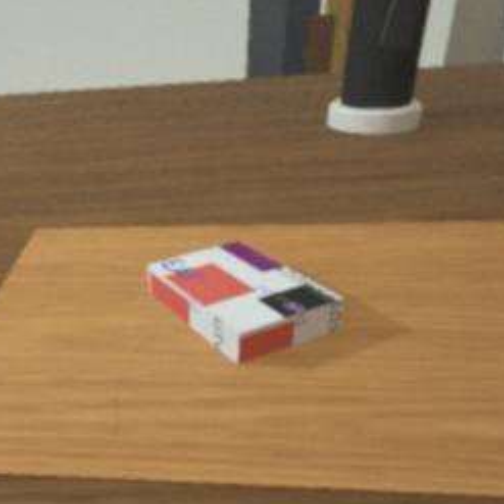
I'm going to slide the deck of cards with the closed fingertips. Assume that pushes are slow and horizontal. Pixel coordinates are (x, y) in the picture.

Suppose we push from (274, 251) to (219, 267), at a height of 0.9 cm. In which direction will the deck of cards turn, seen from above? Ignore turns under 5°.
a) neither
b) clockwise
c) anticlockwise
c

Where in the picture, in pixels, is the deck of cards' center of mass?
(237, 295)

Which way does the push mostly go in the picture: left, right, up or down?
left
